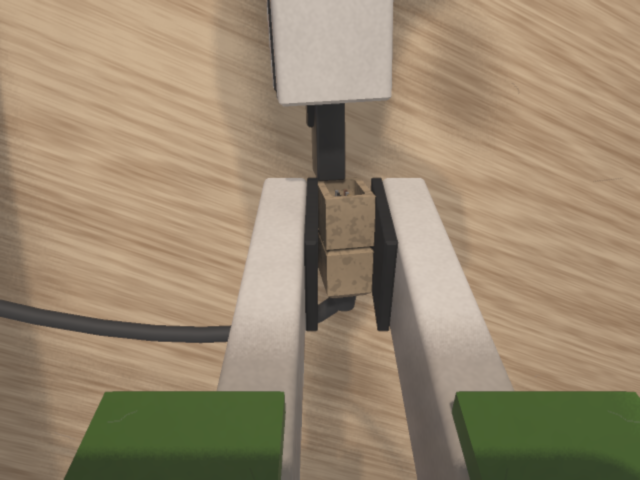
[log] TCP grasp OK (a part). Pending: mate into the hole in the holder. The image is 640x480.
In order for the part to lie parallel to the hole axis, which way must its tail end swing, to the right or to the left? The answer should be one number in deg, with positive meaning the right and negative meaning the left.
0
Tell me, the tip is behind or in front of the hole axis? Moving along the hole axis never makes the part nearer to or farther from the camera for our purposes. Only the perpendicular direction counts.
behind
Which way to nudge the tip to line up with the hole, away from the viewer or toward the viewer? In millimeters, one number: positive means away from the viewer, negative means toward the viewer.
-9.6
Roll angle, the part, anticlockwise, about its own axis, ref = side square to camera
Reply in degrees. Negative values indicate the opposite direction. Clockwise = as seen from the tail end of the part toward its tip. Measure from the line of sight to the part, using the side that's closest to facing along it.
8
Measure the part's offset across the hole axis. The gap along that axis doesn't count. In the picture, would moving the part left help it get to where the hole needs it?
No
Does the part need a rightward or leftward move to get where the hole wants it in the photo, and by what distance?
Rightward, 3.4 mm
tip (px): (328, 174)
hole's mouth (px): (343, 187)
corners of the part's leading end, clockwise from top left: (312, 169), (338, 168), (346, 180), (317, 181)
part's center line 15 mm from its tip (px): (327, 109)
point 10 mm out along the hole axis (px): (343, 141)
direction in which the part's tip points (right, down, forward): [0.03, 0.92, 0.38]
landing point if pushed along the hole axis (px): (328, 175)
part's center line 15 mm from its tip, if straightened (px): (327, 109)
